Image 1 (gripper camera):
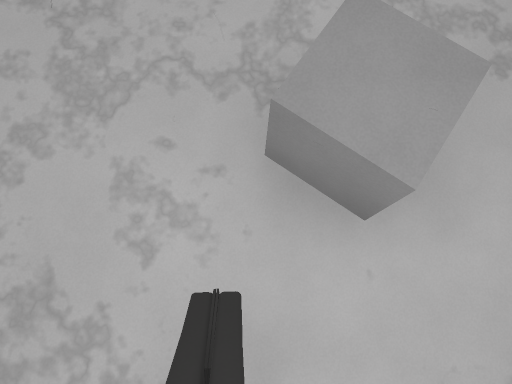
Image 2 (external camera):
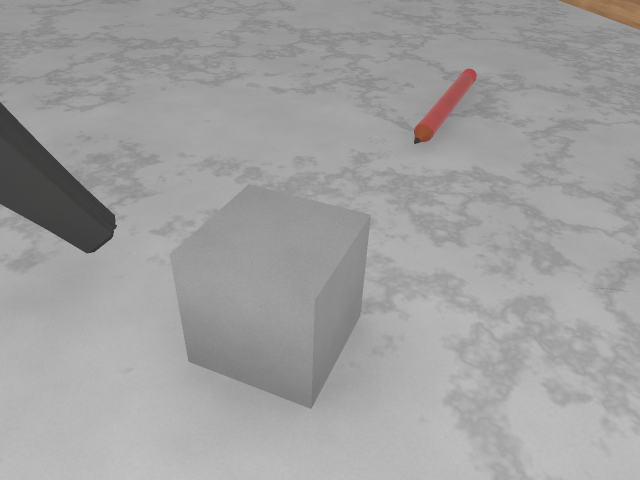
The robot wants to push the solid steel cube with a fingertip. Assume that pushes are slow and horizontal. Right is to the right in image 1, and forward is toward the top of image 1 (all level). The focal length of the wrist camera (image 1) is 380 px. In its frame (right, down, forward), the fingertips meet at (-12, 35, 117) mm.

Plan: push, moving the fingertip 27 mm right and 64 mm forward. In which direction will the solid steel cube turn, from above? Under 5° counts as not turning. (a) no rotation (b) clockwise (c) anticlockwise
b

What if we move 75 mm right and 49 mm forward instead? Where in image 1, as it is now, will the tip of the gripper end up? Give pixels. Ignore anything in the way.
(440, 157)

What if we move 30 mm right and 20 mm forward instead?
(312, 242)
